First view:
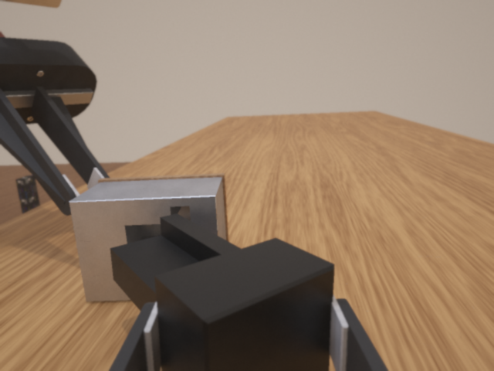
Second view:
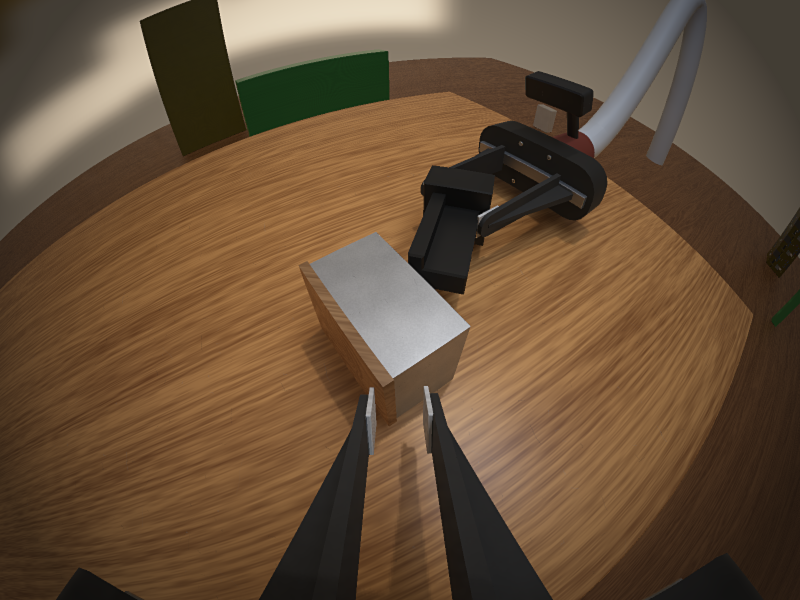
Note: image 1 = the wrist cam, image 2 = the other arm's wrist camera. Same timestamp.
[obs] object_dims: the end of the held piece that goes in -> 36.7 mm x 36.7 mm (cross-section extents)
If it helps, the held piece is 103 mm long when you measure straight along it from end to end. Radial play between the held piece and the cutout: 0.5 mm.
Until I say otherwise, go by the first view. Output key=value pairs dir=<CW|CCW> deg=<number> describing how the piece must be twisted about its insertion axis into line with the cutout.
dir=CCW deg=2

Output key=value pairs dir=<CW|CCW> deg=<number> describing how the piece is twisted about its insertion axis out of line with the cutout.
dir=CW deg=2

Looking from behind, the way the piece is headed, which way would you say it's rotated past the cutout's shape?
Clockwise.

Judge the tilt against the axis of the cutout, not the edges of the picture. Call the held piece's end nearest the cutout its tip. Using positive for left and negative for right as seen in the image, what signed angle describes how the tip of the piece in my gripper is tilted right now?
38°

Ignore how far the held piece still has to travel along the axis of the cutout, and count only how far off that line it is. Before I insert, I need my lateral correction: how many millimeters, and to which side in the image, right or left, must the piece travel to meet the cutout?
2.4 mm, right

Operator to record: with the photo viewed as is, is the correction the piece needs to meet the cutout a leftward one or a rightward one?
Rightward

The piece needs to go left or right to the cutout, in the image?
Right
